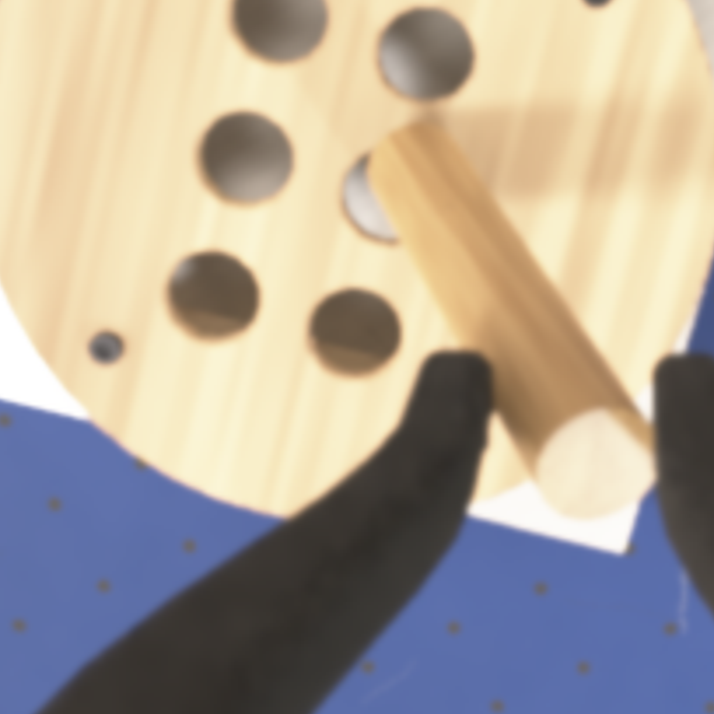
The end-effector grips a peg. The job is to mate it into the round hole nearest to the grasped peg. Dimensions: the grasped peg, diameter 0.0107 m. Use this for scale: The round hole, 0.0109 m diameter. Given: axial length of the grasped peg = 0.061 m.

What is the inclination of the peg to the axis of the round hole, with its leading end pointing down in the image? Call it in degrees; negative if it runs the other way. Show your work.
Leading end at (415,167)
50 mm back along its center line: (556,396)
If it were straight, that would be at (358,293)
The difference has a component of 118.1 px down in the image
At about 11.34 px/mm, that's 118.1 / 11.34 = 10.4 mm
Its rear end leans asin(10.4 / 50) = 12° that way, so its leading end points up in the image
So: -12
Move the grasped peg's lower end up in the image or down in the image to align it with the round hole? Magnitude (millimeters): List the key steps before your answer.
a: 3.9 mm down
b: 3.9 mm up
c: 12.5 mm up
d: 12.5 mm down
Leading end at (415,167), round hole at (389,197)
Gap along the axis ≈ 2.2 mm
Pushed straight in, it lands at (417,163)
Its miss has a component of 33.7 px up in the image
Scale that way ≈ 8.68 px/mm
Offset = 33.7 / 8.68 = 3.9 mm
So: a
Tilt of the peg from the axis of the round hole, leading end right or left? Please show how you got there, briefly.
Leading end at (415,167)
50 mm back along its center line: (556,396)
If it were straight, that would be at (358,293)
The difference has a component of 192.6 px right
At about 11.88 px/mm, that's 192.6 / 11.88 = 16.2 mm
Its rear end leans asin(16.2 / 50) = 19° that way, so its leading end points left
So: Left
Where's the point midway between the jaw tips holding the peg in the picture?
(572,388)
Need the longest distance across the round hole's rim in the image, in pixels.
97 px
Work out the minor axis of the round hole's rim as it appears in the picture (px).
93 px
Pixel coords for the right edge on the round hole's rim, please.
(438,197)
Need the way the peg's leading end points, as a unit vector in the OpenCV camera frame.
[-0.33, -0.41, 0.85]
